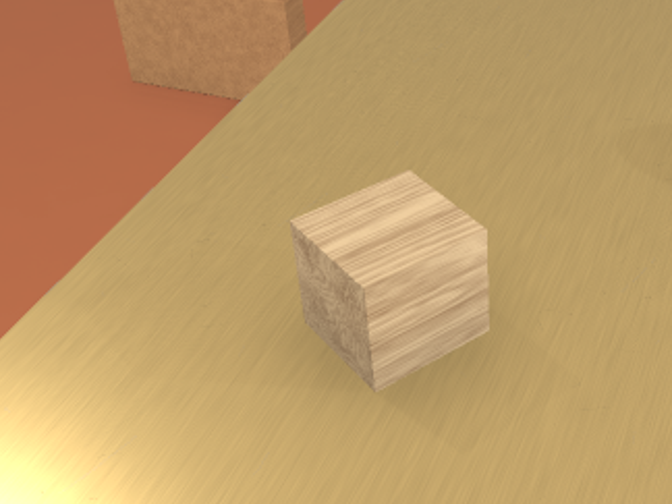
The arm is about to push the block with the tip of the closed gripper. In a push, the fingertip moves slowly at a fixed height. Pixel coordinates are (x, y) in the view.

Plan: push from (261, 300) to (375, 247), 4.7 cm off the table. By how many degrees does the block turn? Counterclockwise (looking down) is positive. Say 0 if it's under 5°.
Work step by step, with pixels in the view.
In the view, it goes mostly right.
The center of mass is at (392, 277). Projected to the push's height, it's at (389, 241).
The push's line passes through the center of mass.
Pushing right, through the center of mass, slides it with almost no turn.
Answer: 0
